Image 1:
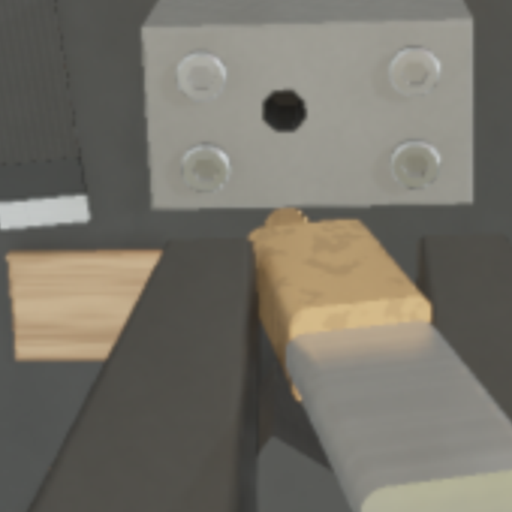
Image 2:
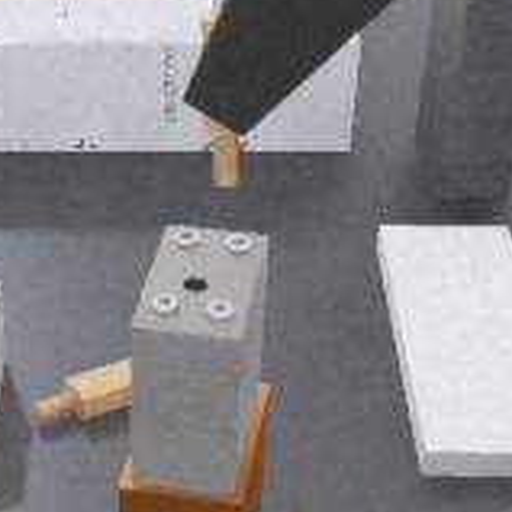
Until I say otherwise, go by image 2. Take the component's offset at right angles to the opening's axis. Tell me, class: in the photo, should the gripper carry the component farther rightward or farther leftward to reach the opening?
It should carry it farther leftward.

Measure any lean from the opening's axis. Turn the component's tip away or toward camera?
away

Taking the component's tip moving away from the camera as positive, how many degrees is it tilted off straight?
-13°

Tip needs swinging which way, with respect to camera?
Away from the camera.
